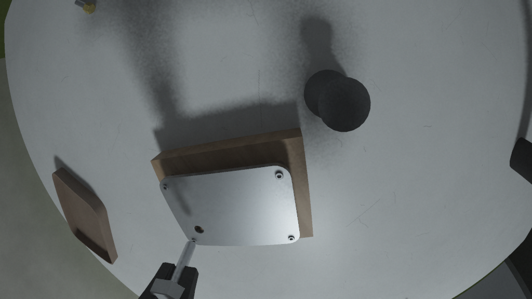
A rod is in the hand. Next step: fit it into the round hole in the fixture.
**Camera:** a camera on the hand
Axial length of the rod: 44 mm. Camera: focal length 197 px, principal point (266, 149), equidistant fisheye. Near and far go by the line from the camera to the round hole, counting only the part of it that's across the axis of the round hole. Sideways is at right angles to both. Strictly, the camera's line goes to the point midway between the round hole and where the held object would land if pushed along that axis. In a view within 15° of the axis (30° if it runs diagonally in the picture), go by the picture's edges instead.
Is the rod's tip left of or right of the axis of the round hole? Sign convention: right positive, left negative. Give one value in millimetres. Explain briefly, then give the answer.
Tip at (192, 242), round hole at (198, 229)
Gap along the axis ≈ 12.0 mm
Pushed straight in, it lands at (198, 228)
Its miss has a component of 0.6 px left
Scale that way ≈ 1.52 px/mm
Offset = 0.6 / 1.52 = 0.4 mm
Answer: -0.4
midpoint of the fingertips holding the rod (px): (180, 266)
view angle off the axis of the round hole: 53 degrees
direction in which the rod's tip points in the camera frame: [0.02, -0.35, 0.94]
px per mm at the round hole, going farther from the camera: 0.9
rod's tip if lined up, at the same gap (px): (192, 242)
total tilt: 5 degrees
